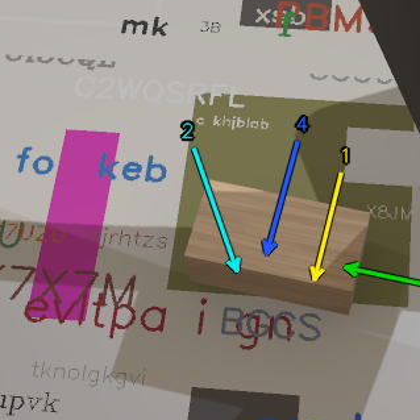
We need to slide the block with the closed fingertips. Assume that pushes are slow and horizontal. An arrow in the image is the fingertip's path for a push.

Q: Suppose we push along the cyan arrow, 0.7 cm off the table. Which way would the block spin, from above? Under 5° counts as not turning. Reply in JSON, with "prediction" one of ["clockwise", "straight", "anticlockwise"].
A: {"prediction": "anticlockwise"}
